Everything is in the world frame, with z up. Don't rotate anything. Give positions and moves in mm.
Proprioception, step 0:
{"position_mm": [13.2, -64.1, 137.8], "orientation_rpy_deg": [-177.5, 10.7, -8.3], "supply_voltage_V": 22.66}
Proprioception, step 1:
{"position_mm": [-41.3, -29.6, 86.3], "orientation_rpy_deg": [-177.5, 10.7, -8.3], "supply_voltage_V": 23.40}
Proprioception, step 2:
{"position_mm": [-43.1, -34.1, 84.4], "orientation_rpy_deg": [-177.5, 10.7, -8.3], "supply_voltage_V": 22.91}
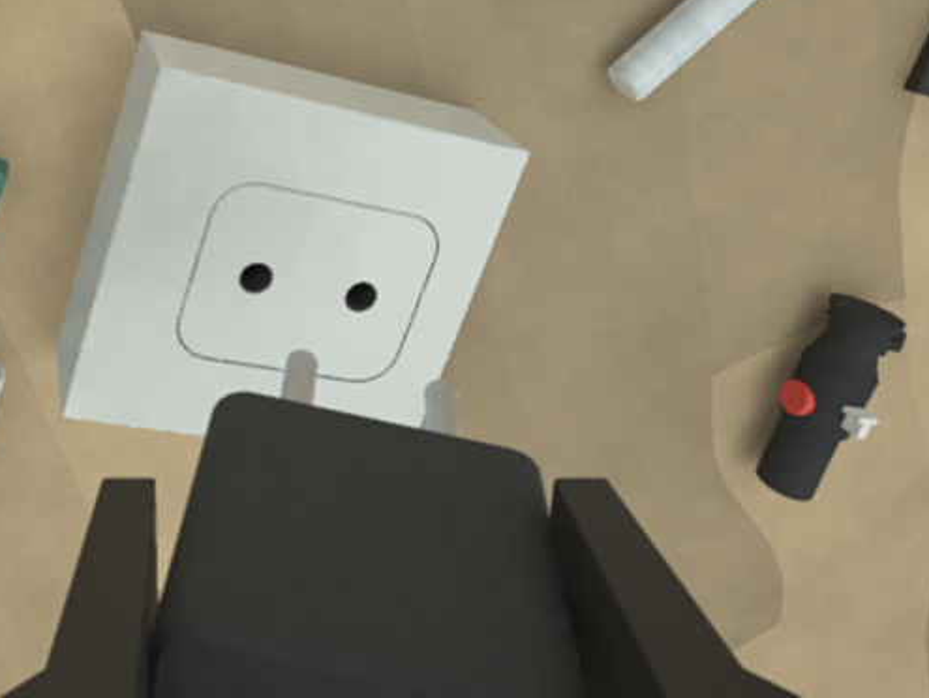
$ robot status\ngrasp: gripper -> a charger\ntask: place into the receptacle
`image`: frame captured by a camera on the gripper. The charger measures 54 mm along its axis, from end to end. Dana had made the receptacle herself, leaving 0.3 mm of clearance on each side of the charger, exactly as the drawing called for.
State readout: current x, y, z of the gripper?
[-43.1, -34.1, 84.4]
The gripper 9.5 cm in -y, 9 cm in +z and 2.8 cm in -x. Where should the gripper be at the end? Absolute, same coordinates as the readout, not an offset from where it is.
[-71.1, -129.1, 174.4]
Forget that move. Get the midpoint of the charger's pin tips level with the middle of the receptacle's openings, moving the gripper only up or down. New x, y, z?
[-43.1, -34.1, 53.6]
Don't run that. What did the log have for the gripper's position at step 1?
[-41.3, -29.6, 86.3]
